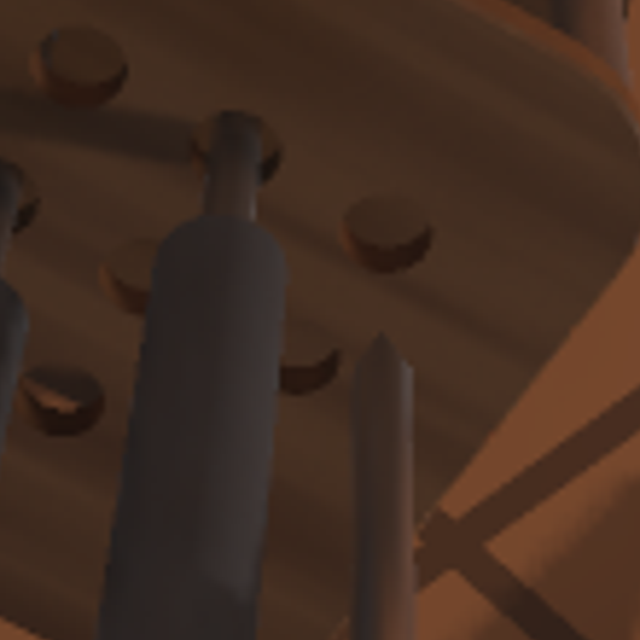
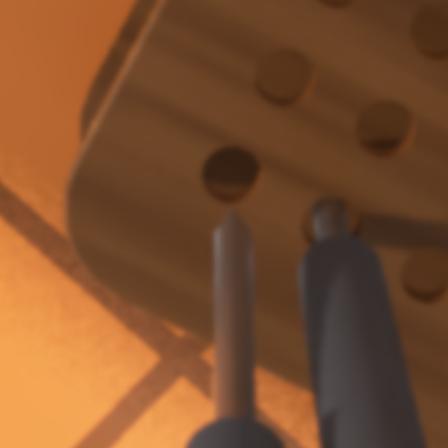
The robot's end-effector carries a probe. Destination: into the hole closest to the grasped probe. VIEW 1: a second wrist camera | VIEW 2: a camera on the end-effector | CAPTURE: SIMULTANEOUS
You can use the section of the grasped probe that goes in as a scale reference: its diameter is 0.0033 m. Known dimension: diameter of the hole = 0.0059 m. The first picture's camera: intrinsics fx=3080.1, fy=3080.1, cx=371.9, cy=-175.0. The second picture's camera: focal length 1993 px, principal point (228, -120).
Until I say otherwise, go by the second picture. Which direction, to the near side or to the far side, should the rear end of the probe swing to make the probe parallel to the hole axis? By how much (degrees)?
8° to the near side

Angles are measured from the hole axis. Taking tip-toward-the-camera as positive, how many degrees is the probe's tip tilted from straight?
8 degrees
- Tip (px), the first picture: (381, 336)
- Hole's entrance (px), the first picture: (386, 233)
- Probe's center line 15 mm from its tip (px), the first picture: (382, 460)
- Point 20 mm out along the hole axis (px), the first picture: (379, 422)
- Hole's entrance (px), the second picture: (231, 175)
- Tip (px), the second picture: (233, 211)
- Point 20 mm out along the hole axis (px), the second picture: (234, 245)
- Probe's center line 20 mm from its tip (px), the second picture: (234, 320)
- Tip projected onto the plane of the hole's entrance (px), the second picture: (232, 173)
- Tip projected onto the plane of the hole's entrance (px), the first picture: (384, 235)
